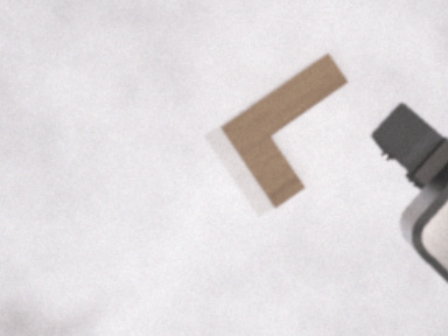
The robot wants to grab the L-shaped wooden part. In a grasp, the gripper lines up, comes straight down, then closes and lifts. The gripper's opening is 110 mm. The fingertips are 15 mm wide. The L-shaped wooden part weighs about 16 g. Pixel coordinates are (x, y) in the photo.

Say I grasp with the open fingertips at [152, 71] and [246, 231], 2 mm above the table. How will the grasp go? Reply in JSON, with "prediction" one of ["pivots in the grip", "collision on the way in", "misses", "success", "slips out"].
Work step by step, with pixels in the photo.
Way in: clear.
Between the pads: nothing. They close 11 mm to the side of it.
Answer: {"prediction": "misses"}
